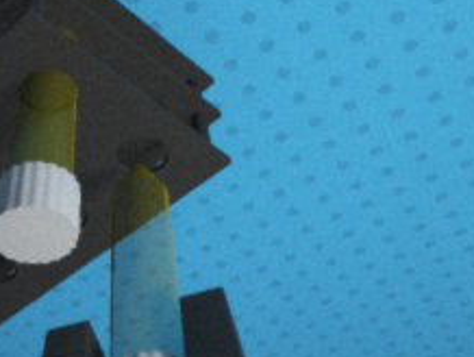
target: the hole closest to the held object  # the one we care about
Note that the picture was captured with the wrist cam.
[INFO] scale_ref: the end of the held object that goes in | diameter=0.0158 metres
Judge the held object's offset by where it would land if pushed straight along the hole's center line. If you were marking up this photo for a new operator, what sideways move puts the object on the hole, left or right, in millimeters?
Right, 1 mm
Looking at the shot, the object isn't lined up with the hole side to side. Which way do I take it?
Right
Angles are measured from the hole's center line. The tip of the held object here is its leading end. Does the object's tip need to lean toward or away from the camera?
It needs to lean toward the camera.
